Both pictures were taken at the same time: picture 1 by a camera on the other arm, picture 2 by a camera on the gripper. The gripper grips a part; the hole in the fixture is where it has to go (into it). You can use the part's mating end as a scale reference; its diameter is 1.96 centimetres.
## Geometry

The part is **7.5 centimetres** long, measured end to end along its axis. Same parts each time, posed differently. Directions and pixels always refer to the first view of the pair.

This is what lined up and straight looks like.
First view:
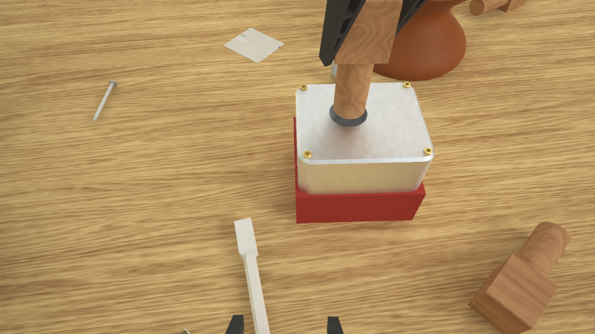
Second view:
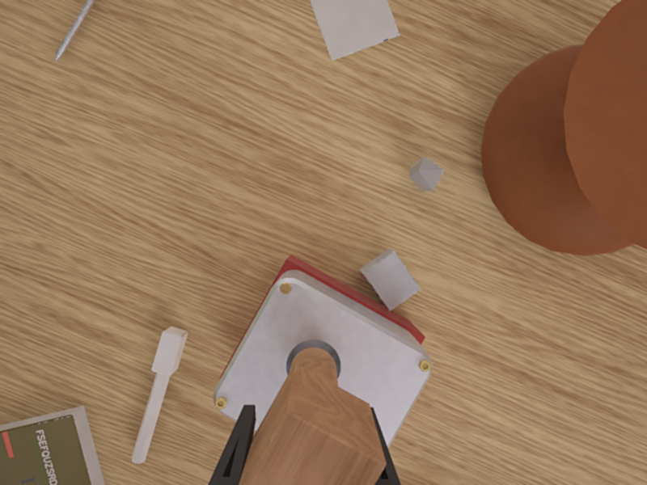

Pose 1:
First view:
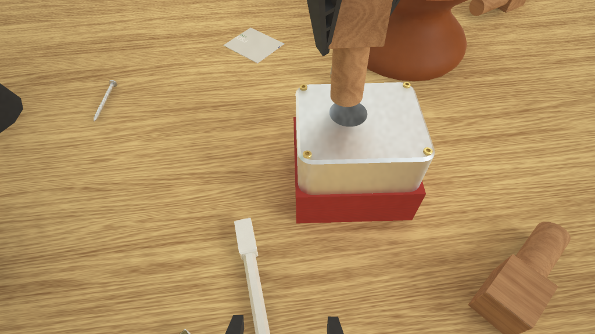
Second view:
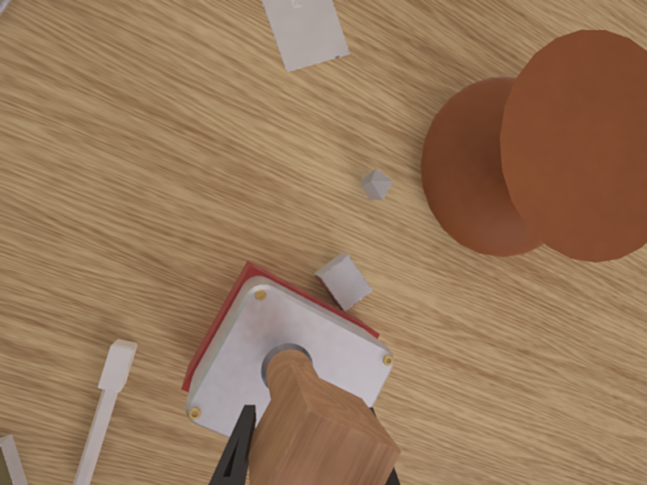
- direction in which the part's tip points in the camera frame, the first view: [0.03, 0.59, 0.80]
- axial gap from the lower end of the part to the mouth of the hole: 12.4 mm

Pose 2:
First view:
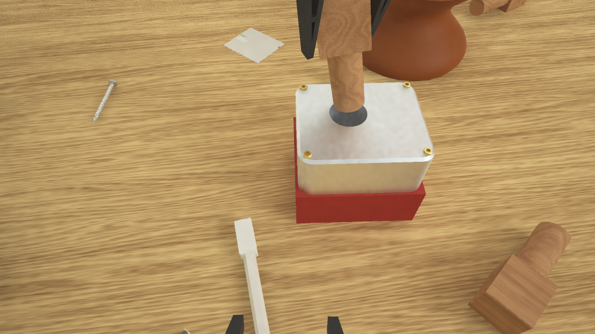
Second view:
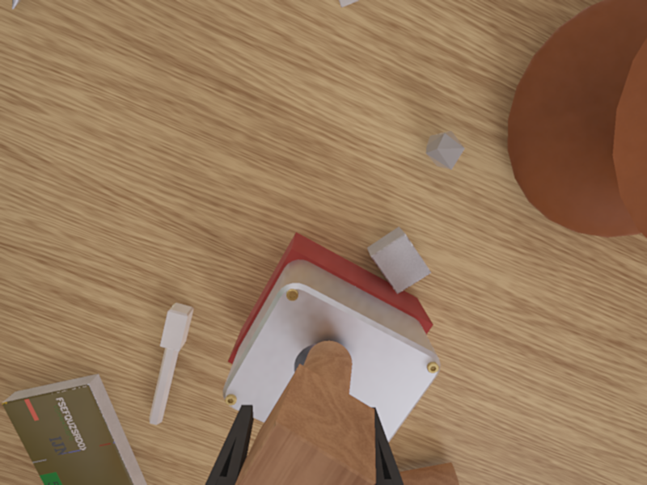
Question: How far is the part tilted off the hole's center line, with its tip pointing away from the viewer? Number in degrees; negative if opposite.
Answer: -1
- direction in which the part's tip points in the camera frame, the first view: [0.18, 0.63, 0.75]
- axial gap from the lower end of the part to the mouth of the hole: 3.8 mm

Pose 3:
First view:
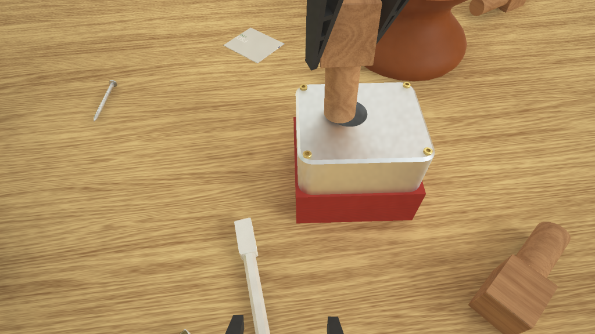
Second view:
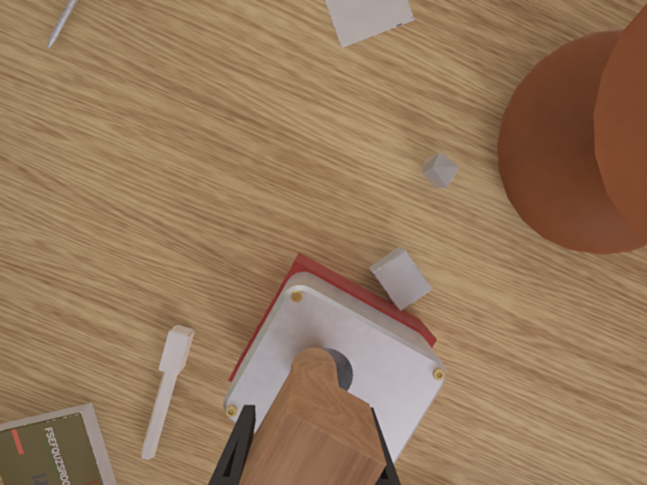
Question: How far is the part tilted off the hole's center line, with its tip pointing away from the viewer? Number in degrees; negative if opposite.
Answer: -3
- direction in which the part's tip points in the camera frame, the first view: [0.04, 0.64, 0.77]
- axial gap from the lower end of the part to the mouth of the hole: 0.8 mm
